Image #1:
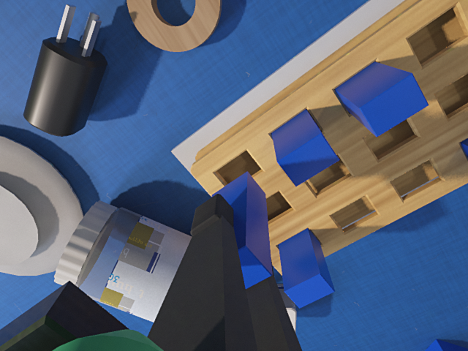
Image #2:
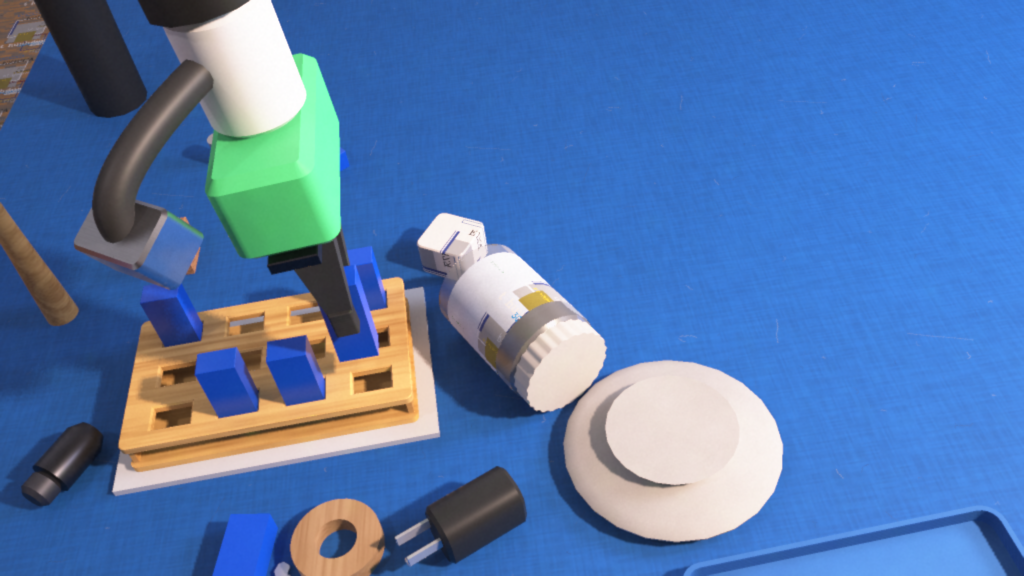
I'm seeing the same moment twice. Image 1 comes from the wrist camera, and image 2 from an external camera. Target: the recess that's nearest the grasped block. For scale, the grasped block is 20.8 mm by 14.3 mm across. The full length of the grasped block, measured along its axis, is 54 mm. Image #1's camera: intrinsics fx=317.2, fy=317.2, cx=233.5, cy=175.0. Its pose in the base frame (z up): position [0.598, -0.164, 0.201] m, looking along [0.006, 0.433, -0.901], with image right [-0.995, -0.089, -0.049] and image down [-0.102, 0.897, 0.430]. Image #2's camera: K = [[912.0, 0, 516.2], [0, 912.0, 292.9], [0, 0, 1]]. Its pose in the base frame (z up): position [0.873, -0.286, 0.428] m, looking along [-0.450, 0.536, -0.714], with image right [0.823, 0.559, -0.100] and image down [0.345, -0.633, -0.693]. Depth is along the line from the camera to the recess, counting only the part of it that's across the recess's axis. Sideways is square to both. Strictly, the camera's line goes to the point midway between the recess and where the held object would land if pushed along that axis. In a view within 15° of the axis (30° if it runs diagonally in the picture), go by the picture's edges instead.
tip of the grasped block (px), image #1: (238, 193)
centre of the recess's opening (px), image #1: (238, 172)
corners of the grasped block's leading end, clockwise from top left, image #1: (212, 194), (247, 170), (265, 193), (230, 215)
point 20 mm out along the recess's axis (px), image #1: (237, 189)
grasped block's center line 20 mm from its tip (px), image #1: (236, 217)
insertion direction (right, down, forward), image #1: [0.05, -0.43, 0.90]
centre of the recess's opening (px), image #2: (371, 379)
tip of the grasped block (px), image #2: (359, 349)
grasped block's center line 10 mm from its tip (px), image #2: (354, 336)
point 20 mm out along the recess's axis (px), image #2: (363, 355)
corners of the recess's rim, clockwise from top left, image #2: (351, 372), (390, 365), (391, 386), (352, 393)
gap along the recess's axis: 26 mm
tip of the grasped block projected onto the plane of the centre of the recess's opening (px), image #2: (369, 379)
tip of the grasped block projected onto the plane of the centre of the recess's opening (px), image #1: (240, 171)
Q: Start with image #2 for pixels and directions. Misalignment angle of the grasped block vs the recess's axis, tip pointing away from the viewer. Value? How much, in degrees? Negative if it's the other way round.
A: 0
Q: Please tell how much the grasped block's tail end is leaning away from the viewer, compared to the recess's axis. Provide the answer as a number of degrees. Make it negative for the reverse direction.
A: 0
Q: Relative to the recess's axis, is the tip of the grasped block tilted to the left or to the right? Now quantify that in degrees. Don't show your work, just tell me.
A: 0 degrees
